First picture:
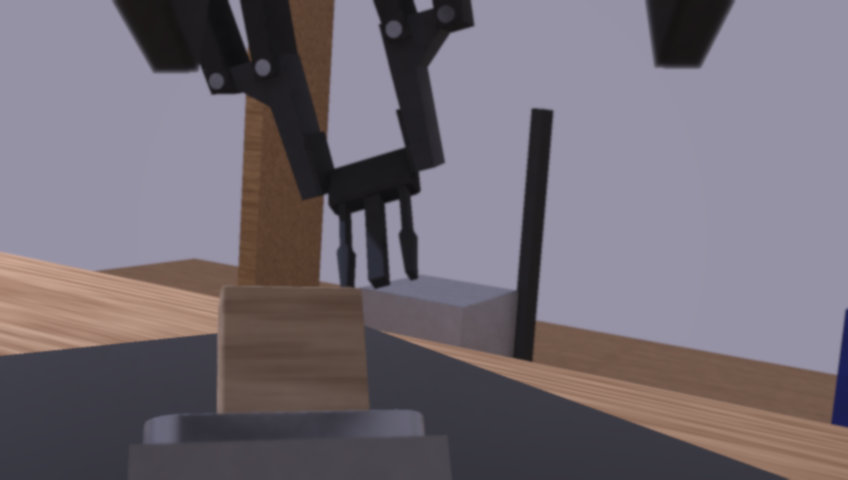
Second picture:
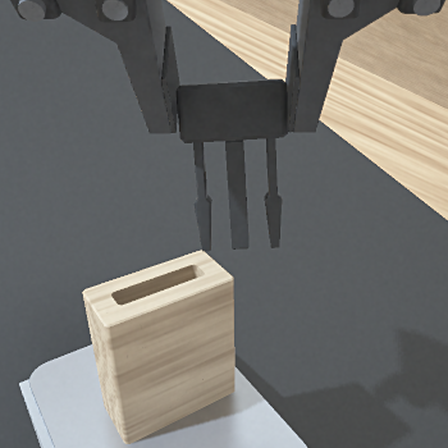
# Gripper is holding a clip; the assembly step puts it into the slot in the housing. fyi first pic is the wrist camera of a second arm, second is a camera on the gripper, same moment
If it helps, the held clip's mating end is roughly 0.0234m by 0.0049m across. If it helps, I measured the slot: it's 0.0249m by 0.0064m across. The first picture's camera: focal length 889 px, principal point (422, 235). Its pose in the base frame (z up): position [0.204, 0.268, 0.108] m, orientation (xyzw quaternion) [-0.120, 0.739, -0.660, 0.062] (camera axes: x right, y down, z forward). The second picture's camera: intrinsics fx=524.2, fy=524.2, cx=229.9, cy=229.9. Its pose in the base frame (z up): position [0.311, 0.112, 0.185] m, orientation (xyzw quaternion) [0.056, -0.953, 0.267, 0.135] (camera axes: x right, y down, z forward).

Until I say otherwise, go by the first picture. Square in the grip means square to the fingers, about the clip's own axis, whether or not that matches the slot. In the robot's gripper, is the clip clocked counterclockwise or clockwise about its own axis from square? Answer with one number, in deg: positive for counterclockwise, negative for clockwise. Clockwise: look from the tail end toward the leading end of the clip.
0

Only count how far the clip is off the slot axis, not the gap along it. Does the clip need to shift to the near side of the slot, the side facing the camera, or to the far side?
near

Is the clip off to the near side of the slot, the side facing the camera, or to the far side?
far

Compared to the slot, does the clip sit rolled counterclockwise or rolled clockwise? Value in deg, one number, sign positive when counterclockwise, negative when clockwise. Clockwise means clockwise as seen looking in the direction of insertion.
-34

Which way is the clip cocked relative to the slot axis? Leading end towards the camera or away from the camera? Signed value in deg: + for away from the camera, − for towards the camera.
-11

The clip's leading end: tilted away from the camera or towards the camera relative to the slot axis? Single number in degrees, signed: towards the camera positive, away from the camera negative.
11

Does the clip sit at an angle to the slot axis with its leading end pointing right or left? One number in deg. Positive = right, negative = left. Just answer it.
-1
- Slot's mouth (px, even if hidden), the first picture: (289, 299)
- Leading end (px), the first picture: (379, 284)
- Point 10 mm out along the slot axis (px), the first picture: (288, 264)
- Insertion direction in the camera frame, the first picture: [0.09, 0.90, -0.43]
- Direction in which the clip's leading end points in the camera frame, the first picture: [0.08, 0.79, -0.60]
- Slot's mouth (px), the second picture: (159, 283)
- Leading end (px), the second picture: (240, 246)
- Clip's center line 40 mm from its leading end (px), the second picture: (231, 97)
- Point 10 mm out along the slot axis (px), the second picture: (156, 251)
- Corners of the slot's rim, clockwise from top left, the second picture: (109, 293), (195, 263), (206, 274), (119, 306)
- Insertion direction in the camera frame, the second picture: [0.01, 0.87, 0.50]
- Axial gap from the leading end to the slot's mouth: 4.0 mm
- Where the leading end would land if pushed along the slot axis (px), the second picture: (240, 258)
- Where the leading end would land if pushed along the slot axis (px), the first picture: (380, 297)
